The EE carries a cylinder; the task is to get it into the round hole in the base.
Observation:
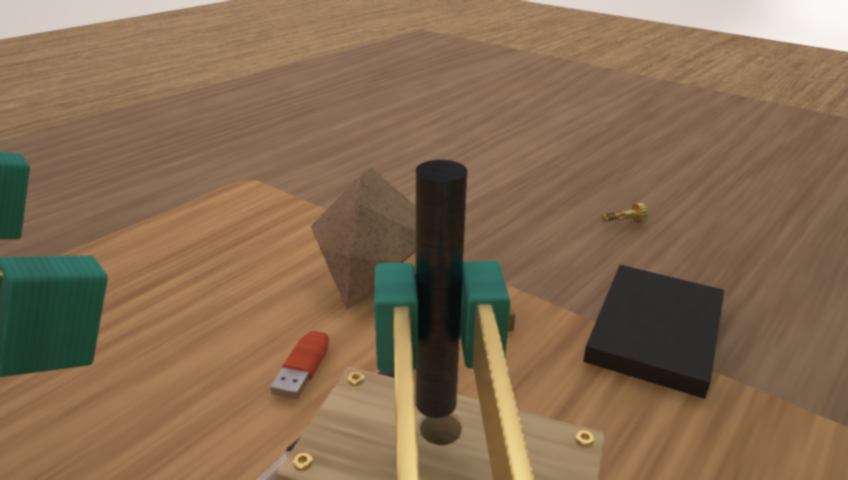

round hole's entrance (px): (441,427)
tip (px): (436,402)
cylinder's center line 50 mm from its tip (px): (439,257)
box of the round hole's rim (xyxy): [420, 411, 461, 443]
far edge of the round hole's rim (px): (441,411)
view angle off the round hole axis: 42.9°
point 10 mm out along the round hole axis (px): (441,402)
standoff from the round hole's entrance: 11 mm
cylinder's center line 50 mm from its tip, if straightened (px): (439,257)
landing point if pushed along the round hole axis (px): (435,428)

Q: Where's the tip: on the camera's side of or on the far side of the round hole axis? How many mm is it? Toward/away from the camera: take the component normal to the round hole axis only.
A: camera's side, 1 mm

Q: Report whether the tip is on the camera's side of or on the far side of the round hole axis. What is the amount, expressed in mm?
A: camera's side, 1 mm
